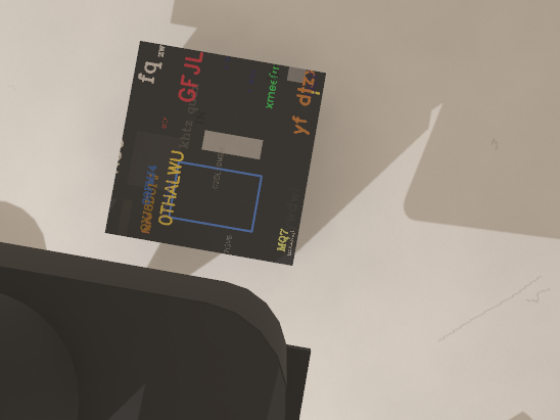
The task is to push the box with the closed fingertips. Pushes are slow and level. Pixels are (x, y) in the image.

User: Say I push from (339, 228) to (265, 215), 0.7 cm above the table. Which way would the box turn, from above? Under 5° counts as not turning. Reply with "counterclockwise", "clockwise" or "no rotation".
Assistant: clockwise
